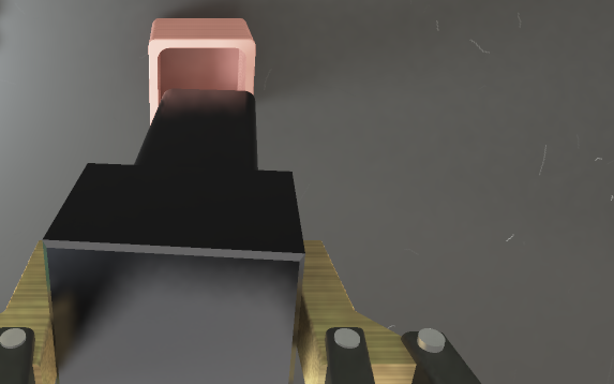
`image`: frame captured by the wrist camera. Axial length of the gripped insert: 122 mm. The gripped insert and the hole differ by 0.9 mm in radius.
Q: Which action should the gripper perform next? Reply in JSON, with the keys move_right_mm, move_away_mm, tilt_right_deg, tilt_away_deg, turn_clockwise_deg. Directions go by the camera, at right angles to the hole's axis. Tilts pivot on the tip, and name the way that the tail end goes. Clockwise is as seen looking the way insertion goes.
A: {"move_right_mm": -0.8, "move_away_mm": -7.0, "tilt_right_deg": 5, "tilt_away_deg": 3, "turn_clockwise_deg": 0}
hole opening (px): (201, 90)
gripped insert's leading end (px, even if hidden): (207, 132)
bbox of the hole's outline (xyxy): [157, 47, 247, 131]
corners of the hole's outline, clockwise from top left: (157, 47), (247, 47), (243, 131), (158, 131)
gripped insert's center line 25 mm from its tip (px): (203, 159)
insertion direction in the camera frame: [0.00, -0.43, 0.90]
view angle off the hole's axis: 19°
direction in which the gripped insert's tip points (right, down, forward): [0.10, -0.40, 0.91]
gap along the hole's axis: 0.028 m
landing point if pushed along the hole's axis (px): (205, 106)
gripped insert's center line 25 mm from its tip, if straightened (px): (210, 161)
